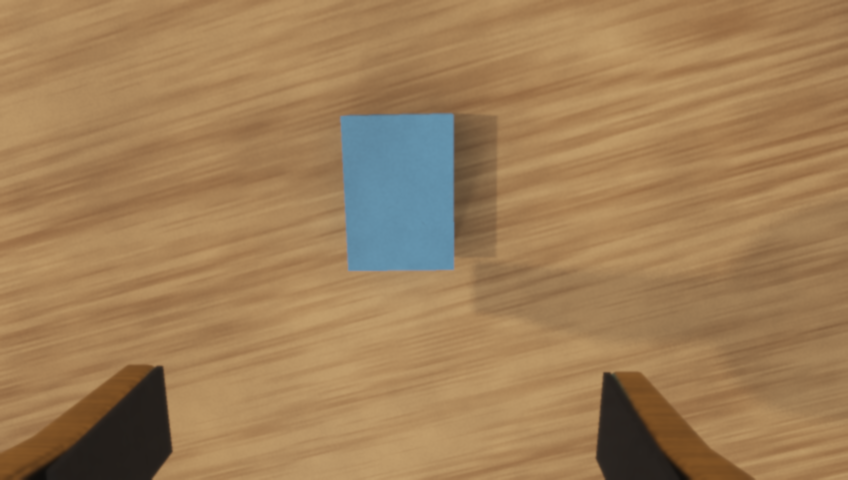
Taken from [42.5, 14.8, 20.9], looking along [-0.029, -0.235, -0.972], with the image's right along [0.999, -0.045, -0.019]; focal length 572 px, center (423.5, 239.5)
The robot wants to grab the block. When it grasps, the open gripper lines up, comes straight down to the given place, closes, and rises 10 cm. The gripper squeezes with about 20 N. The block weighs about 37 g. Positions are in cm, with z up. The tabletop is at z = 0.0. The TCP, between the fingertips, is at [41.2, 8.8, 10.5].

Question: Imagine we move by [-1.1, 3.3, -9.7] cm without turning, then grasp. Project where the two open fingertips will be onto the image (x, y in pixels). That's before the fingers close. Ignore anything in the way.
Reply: [247, 182] and [493, 184]

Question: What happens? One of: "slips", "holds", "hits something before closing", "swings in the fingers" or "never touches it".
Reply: holds

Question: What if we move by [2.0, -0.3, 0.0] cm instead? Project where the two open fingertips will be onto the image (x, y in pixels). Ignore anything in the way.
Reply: [270, 420] and [701, 427]

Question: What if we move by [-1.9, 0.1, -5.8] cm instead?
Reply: [192, 309] and [481, 313]

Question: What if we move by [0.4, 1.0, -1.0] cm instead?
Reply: [202, 341] and [606, 347]

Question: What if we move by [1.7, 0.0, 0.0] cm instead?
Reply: [249, 406] and [682, 413]

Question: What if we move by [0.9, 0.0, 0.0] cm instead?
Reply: [210, 407] and [641, 414]
